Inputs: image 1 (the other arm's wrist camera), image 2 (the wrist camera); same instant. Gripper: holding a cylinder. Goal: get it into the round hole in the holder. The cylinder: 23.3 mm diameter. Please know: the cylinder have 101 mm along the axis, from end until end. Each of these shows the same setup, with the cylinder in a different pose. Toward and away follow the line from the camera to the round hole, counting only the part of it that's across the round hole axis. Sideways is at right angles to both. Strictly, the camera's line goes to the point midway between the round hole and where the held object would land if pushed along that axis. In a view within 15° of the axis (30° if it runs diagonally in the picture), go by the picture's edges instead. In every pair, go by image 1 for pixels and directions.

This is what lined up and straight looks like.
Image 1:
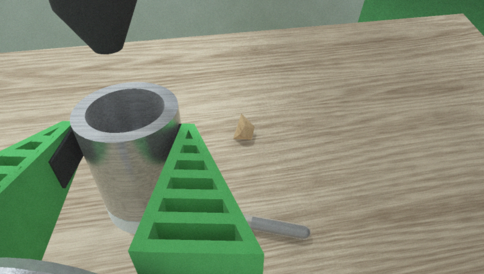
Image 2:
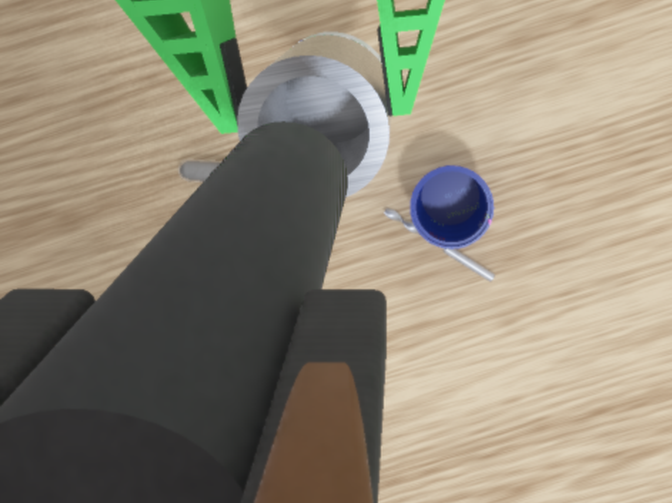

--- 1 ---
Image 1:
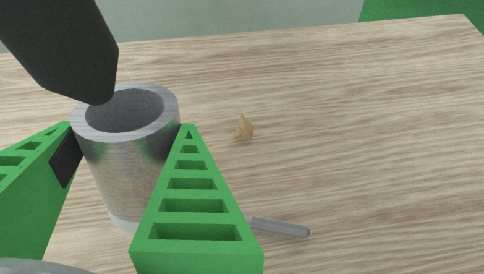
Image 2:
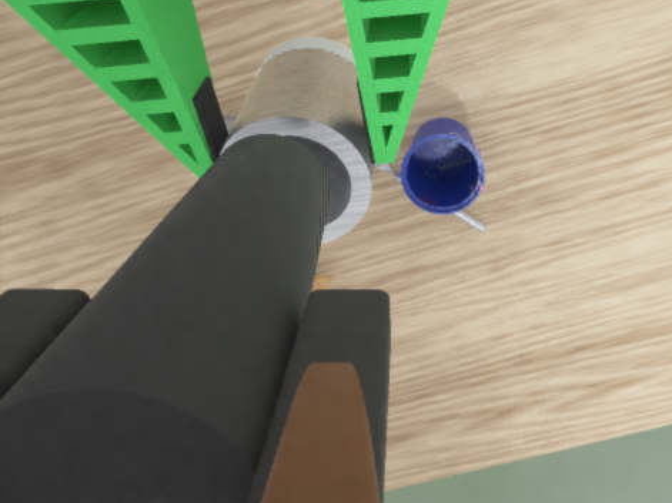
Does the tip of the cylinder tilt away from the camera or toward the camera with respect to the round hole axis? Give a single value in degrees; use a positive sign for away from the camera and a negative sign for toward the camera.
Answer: 12
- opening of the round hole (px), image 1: (125, 108)

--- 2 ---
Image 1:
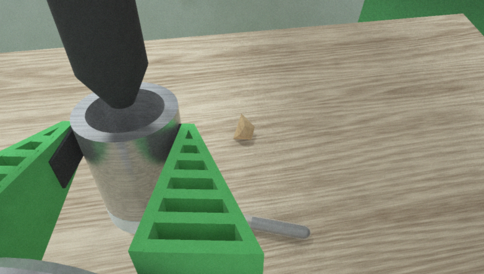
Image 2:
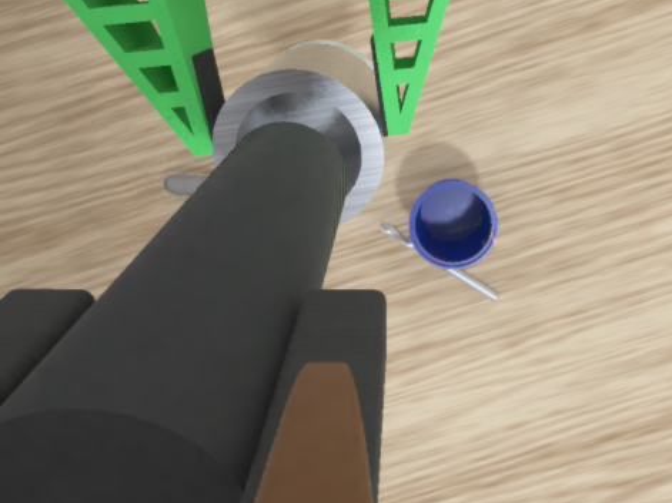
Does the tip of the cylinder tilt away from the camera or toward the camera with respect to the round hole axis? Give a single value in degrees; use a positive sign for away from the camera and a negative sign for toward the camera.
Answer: 0
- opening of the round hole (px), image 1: (125, 108)

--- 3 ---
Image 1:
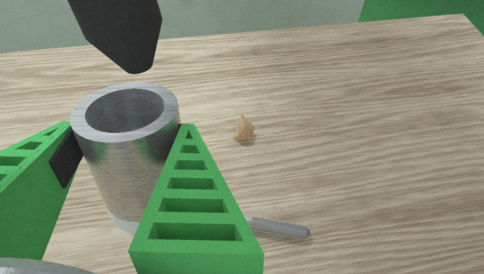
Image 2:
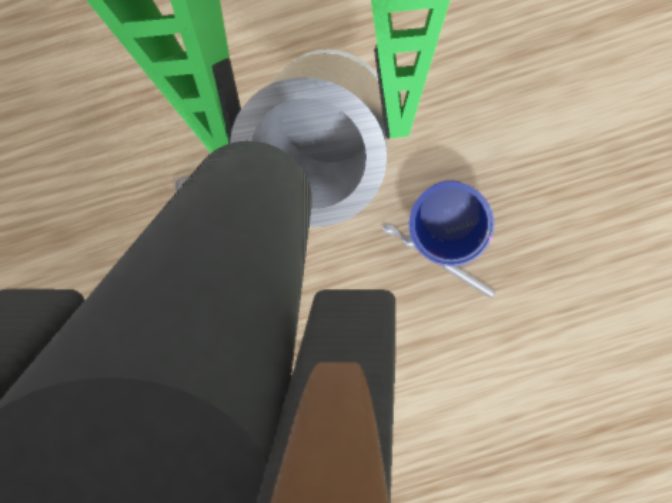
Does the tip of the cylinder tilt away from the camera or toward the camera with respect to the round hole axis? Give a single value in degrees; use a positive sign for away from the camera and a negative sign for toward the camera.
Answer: 0
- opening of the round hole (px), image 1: (125, 108)
